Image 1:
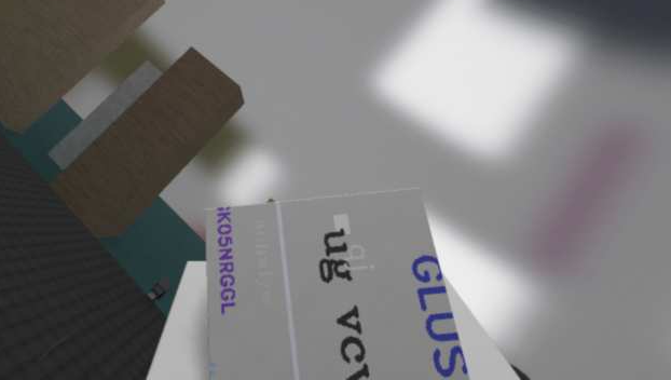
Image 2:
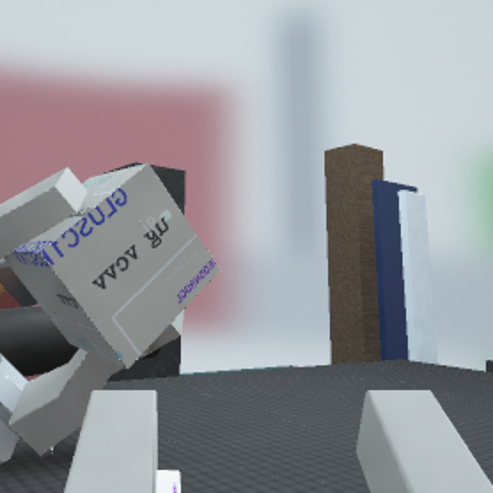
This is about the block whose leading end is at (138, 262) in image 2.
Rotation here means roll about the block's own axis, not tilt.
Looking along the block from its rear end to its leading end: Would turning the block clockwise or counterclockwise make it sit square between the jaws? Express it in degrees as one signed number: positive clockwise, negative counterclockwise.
5
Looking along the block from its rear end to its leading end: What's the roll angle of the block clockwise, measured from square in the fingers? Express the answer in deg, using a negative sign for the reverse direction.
-5
